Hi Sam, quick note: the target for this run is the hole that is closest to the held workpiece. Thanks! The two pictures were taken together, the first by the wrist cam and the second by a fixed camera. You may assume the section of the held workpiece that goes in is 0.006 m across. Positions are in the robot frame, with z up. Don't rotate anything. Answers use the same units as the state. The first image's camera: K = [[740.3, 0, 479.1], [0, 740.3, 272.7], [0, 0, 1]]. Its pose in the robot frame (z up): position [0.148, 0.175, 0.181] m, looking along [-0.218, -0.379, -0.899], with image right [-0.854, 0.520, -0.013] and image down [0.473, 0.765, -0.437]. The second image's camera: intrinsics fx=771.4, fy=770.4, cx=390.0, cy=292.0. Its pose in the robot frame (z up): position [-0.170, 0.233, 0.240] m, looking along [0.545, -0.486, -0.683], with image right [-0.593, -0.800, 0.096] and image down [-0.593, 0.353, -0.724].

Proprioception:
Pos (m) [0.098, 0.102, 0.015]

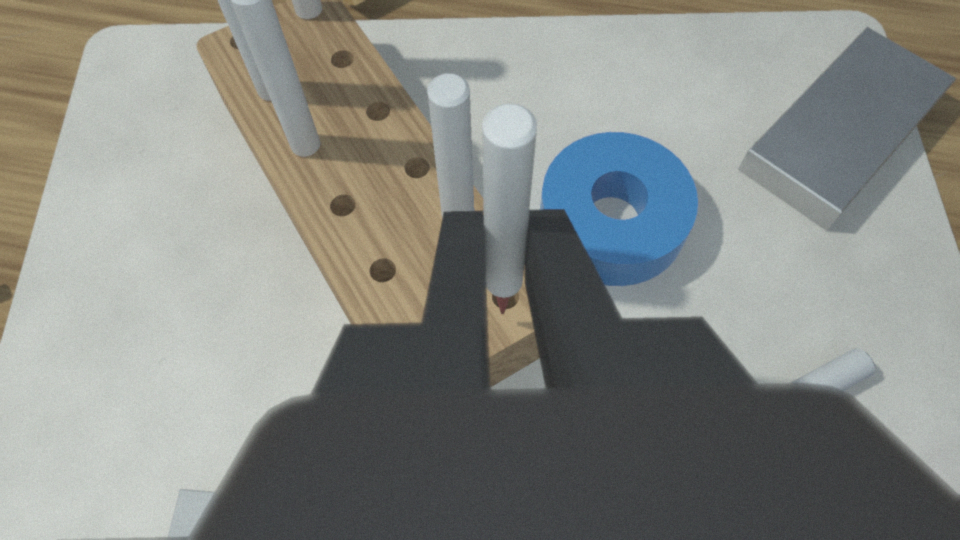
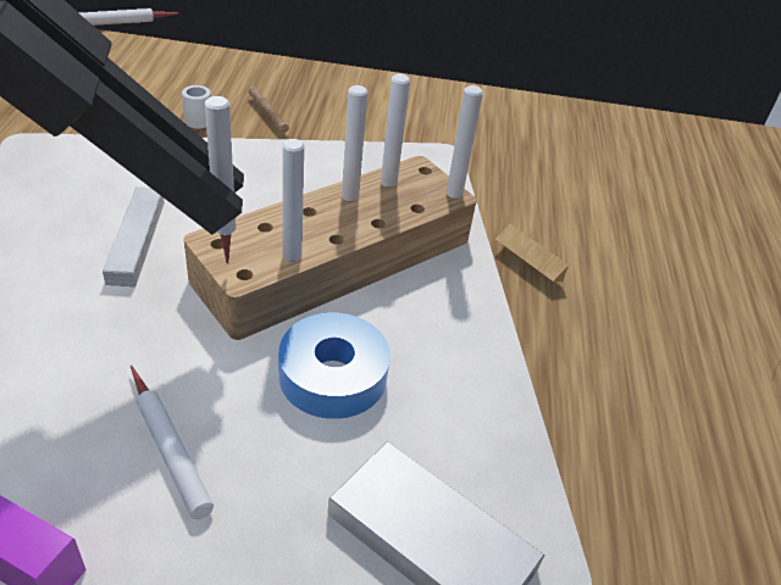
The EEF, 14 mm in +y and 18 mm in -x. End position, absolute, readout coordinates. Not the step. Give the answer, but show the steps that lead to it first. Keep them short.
Now at [0.098, 0.102, 0.015]
Move by [-0.018, 0.014, 0.000]
x: 0.098 - 0.018 = 0.080
y: 0.102 + 0.014 = 0.116
z: 0.015 + 0.000 = 0.015
Answer: [0.080, 0.116, 0.015]
